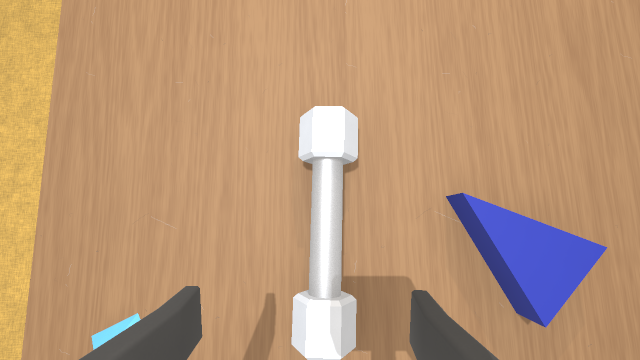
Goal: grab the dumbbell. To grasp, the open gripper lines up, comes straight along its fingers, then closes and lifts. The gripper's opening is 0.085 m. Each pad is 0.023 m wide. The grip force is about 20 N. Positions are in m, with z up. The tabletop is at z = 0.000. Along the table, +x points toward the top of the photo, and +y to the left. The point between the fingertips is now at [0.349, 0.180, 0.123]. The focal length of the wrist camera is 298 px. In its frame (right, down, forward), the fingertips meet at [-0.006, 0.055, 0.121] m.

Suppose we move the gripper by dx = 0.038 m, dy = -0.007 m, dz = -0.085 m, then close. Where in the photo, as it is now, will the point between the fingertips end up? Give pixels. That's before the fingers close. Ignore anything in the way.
[325, 221]

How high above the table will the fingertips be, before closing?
0.038 m

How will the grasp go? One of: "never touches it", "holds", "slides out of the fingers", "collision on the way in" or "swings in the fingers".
never touches it

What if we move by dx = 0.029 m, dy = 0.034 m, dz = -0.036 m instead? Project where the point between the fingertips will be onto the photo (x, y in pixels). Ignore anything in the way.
[248, 237]

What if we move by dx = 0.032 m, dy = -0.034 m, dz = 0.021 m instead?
[397, 238]

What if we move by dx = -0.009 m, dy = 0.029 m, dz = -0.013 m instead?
[242, 326]

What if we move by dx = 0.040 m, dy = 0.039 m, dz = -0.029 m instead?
[235, 216]
